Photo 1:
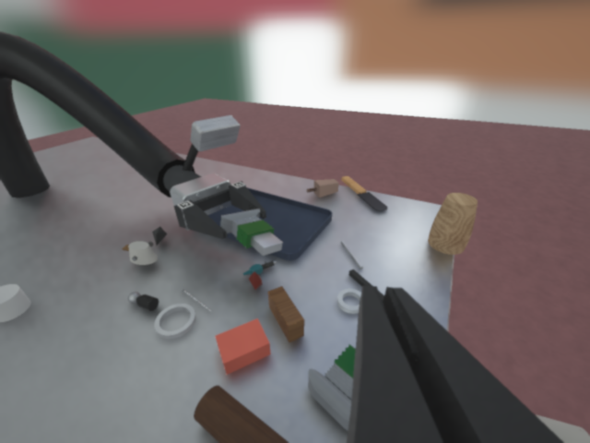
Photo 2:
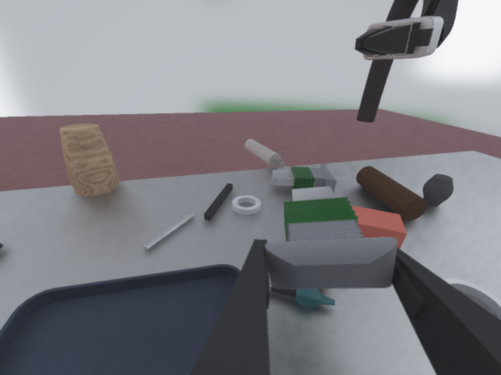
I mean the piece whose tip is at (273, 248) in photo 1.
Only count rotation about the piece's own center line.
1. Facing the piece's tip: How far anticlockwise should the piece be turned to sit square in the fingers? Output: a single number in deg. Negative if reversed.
11

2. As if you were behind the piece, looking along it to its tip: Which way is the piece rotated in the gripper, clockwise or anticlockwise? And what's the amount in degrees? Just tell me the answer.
Anticlockwise, 11 degrees

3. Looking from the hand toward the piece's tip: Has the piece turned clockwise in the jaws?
No

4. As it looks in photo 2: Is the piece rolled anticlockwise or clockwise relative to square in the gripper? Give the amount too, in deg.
Anticlockwise, 11 degrees
